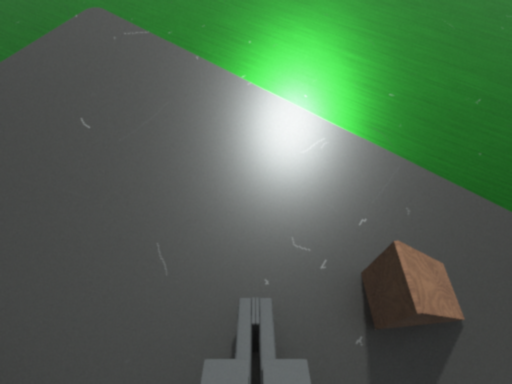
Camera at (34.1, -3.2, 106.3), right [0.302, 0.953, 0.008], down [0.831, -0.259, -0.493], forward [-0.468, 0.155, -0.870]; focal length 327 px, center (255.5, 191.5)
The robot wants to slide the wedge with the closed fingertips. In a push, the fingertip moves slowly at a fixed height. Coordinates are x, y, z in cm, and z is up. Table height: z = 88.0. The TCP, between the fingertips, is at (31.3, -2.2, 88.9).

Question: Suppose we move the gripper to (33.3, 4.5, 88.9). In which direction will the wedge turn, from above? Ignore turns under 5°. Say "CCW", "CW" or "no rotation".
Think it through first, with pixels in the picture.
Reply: The push goes from (255, 311) to (391, 307).
In the picture, it goes mostly right.
The center of mass is at (410, 289). Projected to the push's height, it's at (403, 293).
The push's line passes below the center of mass.
Pushing right, below the center of mass, turns it counterclockwise.
Answer: CCW

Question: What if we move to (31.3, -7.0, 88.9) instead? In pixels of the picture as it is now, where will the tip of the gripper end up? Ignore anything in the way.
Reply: (161, 342)

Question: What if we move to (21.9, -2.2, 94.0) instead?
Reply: (200, 107)

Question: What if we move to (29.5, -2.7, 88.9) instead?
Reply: (236, 278)

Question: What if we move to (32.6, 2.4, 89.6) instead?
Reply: (353, 304)
